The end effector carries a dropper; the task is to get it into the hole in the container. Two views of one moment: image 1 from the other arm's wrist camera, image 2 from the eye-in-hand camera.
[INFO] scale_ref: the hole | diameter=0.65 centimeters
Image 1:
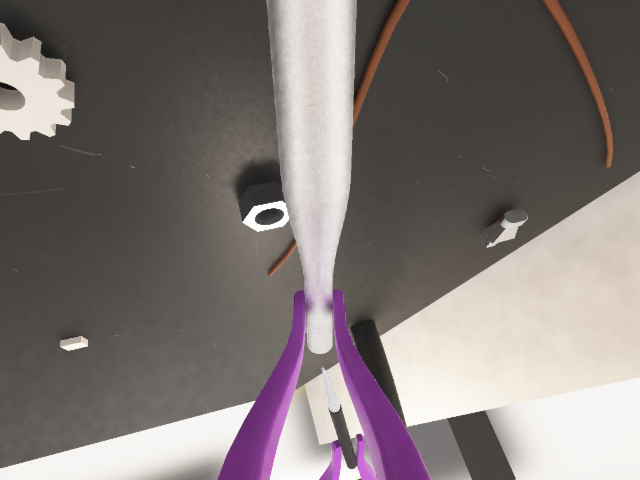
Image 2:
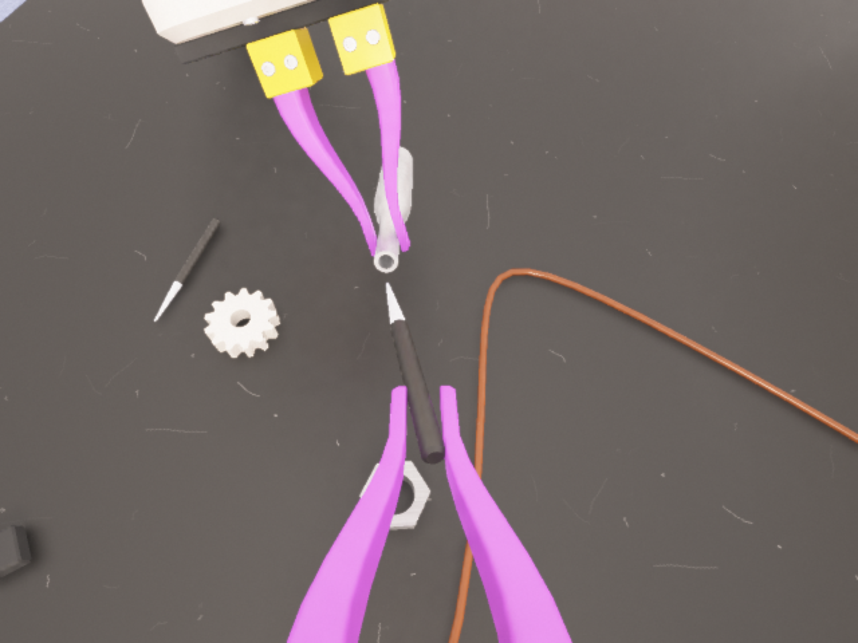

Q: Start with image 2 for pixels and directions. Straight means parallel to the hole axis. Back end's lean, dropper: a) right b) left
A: a
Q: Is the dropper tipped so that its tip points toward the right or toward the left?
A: Its tip points toward the left.
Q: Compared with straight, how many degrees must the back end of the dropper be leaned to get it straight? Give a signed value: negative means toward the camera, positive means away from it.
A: +2.3°
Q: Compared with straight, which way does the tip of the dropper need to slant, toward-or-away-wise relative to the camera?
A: Toward the camera
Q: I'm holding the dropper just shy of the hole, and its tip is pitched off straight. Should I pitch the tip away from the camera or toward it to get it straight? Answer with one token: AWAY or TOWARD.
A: TOWARD
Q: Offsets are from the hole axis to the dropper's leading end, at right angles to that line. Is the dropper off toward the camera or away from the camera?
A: away from the camera
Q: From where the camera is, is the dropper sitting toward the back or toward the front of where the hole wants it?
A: back
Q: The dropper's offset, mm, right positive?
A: 1.5 mm
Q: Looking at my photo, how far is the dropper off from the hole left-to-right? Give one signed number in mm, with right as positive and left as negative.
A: +1.5 mm
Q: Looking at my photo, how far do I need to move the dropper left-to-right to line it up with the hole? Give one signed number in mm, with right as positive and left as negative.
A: -1.5 mm
